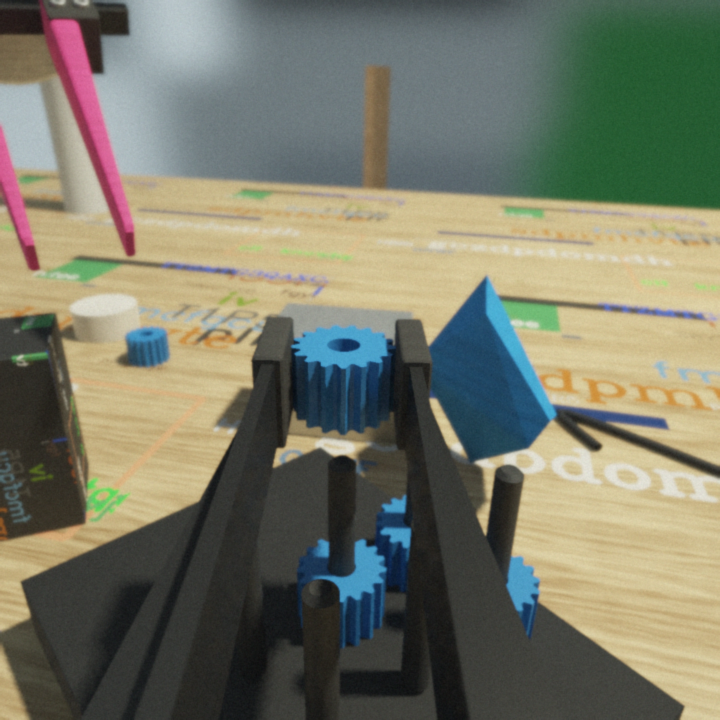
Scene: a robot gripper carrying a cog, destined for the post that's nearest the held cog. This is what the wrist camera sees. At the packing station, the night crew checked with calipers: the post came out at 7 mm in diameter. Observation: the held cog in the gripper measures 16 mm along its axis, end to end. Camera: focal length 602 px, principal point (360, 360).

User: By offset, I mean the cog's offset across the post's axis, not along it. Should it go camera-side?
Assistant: Yes.
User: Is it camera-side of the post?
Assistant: No.
